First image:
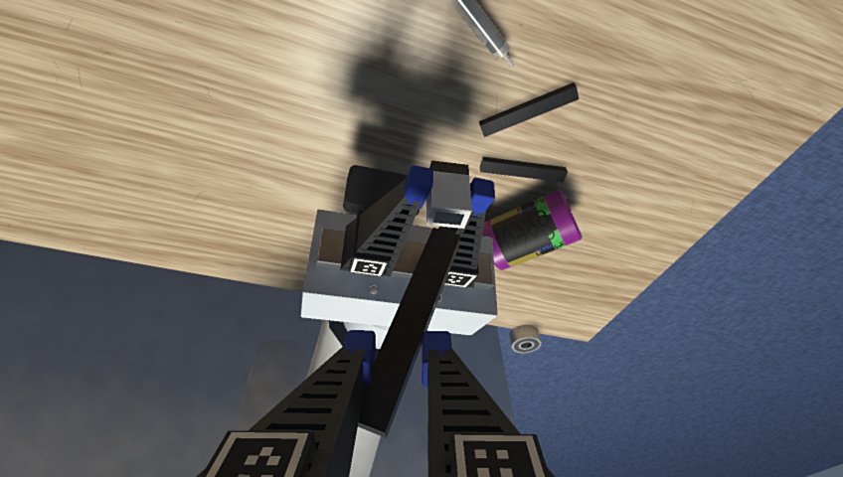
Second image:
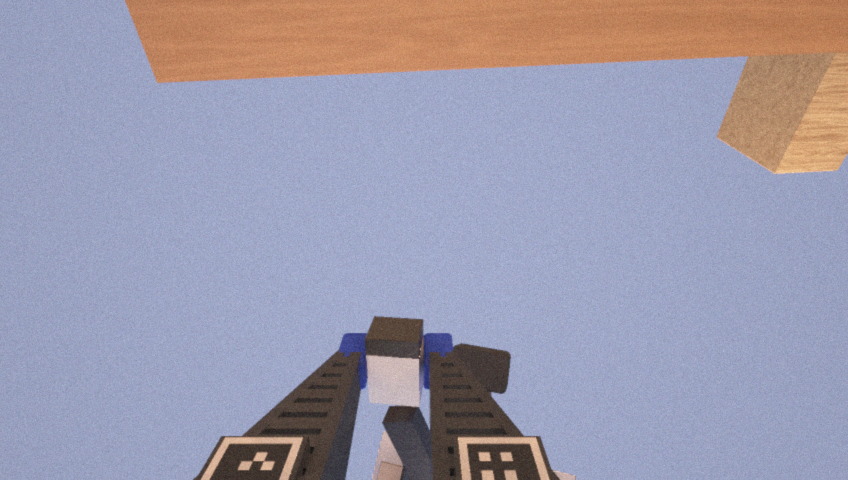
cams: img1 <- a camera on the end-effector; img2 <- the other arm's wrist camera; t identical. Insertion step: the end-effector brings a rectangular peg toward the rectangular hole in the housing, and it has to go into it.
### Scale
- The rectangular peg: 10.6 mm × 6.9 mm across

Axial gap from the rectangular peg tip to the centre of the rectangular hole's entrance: 0.75 cm
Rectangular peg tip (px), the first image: (446, 236)
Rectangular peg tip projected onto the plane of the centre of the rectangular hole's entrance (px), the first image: (445, 220)
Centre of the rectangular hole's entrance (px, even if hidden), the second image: (397, 391)
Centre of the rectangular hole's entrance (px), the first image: (448, 218)
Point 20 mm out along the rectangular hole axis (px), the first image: (449, 263)
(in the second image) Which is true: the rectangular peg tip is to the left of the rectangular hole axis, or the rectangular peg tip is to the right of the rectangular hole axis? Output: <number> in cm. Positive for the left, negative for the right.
-0.04
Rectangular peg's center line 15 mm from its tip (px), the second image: (416, 447)
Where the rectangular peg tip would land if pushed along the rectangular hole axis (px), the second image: (399, 395)
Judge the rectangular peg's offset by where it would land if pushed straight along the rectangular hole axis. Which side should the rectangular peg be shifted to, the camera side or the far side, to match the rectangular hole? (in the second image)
The far side, 1.5 mm.
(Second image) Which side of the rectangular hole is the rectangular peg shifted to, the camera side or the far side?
The camera side, 1.5 mm.
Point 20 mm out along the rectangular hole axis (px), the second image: (399, 438)
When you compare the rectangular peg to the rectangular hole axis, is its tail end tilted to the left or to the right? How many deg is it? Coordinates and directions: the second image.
19.1 degrees right
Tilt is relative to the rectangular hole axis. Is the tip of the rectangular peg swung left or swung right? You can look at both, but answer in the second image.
It's swung left.
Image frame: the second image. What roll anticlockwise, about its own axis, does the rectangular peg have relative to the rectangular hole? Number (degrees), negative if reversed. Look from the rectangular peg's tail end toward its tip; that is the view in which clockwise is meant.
+9.1
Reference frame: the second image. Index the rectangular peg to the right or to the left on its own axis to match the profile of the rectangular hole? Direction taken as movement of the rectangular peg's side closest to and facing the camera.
Right
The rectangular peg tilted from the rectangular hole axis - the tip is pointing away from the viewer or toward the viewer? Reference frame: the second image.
Away
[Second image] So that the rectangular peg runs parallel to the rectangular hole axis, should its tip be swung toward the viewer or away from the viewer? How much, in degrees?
3.9 degrees toward
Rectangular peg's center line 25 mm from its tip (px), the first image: (423, 291)
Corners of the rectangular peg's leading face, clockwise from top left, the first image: (433, 227), (460, 235), (459, 245), (432, 238)
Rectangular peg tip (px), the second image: (400, 413)
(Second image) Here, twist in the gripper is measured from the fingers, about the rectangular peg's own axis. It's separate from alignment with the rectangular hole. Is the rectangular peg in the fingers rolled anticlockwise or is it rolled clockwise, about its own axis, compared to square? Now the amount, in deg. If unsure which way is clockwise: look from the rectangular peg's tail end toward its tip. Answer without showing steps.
0.6 degrees clockwise
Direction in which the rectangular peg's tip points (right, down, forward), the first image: [0.34, -0.75, 0.56]
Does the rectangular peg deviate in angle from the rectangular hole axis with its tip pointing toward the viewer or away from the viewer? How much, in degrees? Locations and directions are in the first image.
4.7 degrees away
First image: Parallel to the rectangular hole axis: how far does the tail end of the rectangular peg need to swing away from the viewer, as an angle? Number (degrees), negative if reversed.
+4.7
